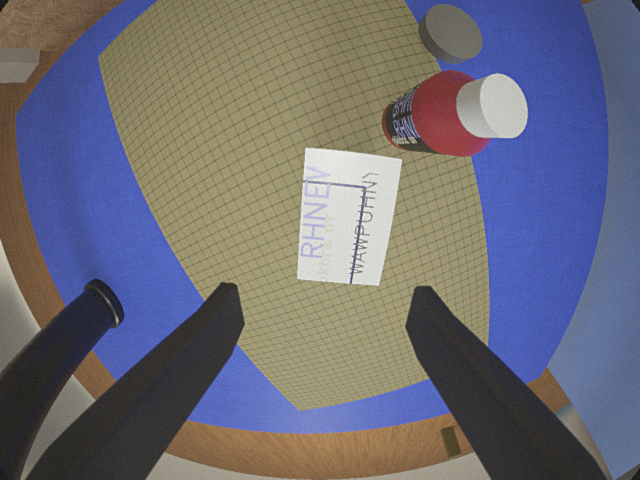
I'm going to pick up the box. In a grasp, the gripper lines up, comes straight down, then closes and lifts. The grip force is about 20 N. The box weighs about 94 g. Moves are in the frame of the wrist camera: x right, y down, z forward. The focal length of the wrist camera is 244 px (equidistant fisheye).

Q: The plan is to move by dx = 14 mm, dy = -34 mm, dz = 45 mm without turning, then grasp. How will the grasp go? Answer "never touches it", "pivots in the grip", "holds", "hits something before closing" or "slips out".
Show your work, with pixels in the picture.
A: Open fingertips: (290, 225) and (405, 227)
Their height above the table: 96 mm
Way in: clear.
Between the pads: nothing. They close 3 mm short of it.
Answer: never touches it
